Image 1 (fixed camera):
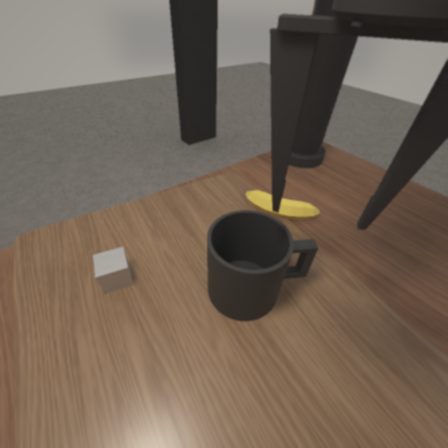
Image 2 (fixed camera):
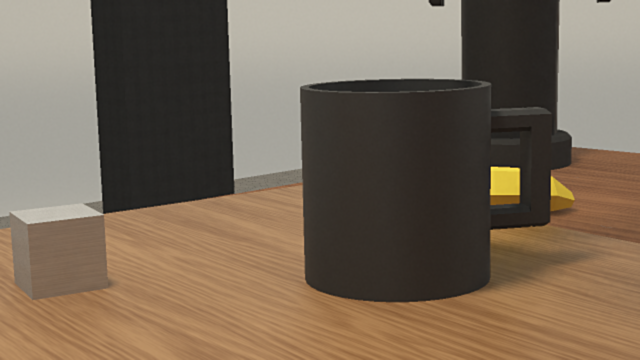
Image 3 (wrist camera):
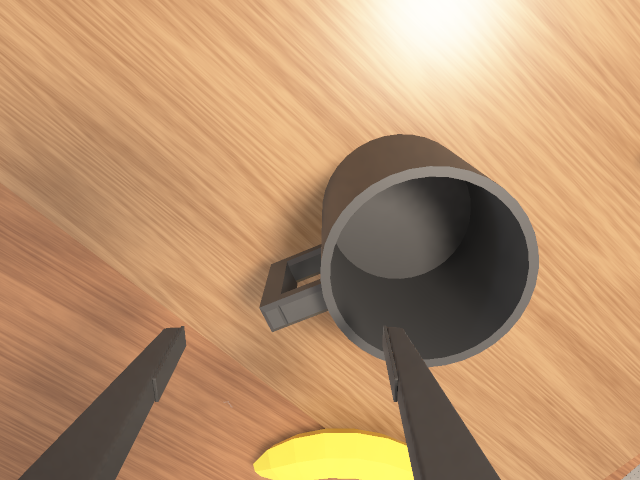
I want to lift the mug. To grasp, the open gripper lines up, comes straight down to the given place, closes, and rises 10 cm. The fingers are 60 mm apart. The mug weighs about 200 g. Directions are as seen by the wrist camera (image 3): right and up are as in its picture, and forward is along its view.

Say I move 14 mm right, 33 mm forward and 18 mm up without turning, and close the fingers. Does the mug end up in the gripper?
Yes

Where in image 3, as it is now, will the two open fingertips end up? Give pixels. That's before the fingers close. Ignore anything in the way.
(246, 269) and (410, 269)

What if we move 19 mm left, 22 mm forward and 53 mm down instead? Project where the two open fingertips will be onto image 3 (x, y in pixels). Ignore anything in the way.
(146, 476) and (318, 476)

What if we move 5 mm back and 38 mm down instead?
(181, 466) and (384, 467)
